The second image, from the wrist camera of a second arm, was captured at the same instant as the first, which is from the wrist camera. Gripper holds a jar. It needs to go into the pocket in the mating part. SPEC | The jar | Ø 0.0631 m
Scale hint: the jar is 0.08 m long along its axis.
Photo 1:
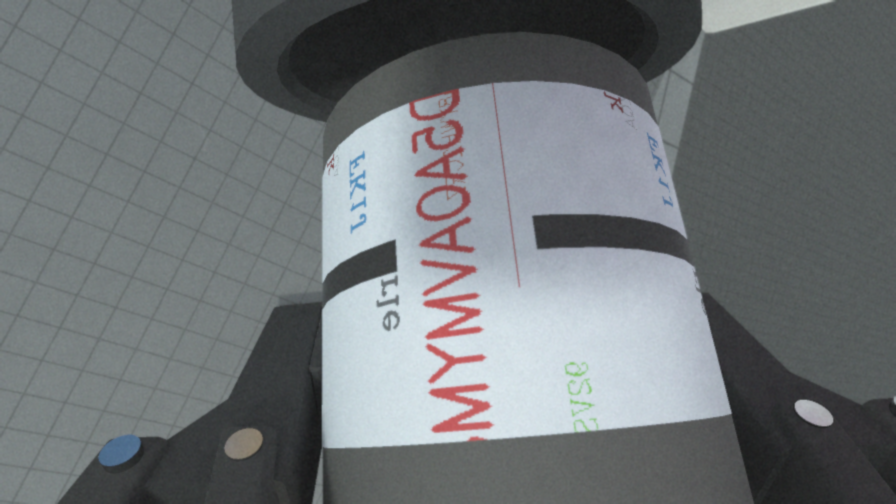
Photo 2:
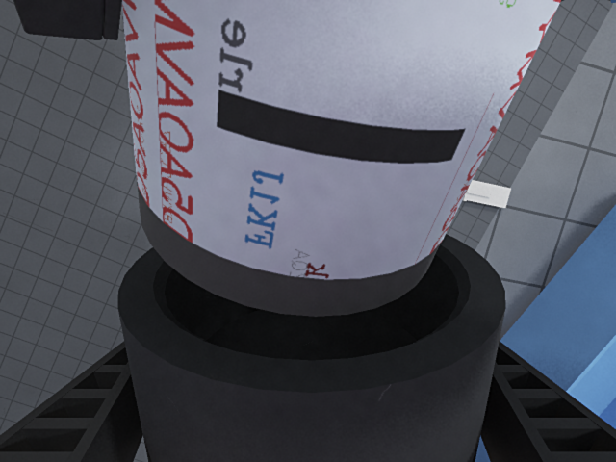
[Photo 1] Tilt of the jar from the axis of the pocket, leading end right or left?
Left
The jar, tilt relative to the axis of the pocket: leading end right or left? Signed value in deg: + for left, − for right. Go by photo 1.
2.3
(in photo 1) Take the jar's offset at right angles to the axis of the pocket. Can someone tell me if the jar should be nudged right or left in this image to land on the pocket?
It should be nudged left.
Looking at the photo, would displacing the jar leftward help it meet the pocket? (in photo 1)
Yes
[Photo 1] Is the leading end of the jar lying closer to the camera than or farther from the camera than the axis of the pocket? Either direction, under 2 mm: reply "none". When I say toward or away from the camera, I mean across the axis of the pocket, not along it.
Farther
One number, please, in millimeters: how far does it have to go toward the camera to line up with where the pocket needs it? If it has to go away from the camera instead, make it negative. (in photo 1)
+3 mm
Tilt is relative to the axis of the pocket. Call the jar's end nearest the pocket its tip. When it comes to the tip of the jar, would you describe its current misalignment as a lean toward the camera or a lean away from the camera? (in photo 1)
Away
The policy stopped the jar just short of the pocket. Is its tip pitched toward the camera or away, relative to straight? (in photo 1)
Its tip is pitched away from the camera.
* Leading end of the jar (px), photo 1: (483,141)
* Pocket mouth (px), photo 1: (465,78)
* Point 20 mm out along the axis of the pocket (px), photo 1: (472,180)
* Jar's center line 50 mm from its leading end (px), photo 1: (514,399)
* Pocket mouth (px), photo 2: (311,261)
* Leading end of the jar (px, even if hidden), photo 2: (292,212)
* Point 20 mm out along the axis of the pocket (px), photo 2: (311,177)
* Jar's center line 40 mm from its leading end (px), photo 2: (330,16)
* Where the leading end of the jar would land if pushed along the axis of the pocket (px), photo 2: (293,260)
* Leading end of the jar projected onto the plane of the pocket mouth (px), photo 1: (479,82)
